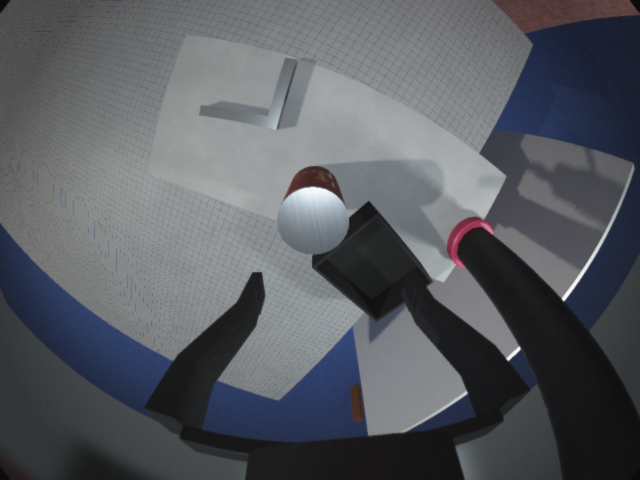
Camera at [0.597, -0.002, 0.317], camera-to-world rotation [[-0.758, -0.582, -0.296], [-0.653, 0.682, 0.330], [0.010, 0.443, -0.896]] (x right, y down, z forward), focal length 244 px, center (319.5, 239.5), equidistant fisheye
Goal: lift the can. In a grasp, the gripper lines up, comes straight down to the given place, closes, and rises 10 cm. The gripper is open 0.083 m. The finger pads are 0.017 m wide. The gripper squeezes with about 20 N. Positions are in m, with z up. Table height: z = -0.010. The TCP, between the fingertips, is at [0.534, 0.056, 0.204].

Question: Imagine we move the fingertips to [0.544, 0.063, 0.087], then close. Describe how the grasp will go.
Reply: It's held firmly, and lifts cleanly.

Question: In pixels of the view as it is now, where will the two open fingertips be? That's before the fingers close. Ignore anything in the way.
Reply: [274, 213] and [356, 213]

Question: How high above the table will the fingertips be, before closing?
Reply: 0.097 m
